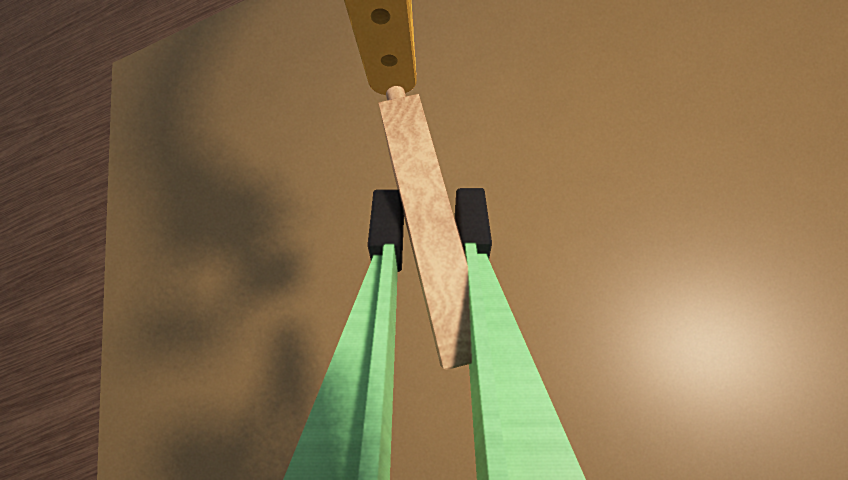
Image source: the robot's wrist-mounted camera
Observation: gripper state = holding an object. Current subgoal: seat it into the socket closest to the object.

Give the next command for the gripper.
Swing the object's back end 10° left and 4° to the far side, pivoting on its tip. Turn it 2° counterclockwise, as seen from its back end. Move the object 2.6 mm left and 5.3 mm to the near side. Then push it straight in.

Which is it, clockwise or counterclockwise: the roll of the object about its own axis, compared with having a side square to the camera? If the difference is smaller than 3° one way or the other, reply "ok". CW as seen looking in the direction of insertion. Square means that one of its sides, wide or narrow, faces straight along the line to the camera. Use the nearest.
clockwise
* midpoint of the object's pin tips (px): [397, 110]
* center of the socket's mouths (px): [385, 40]
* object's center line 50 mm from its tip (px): [438, 269]
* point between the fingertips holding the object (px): [429, 203]
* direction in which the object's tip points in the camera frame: [-0.24, -0.93, 0.29]
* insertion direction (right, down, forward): [-0.06, -0.97, 0.24]
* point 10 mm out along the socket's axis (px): [386, 69]
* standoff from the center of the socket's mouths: 20.4 mm
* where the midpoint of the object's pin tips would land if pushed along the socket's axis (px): [394, 52]
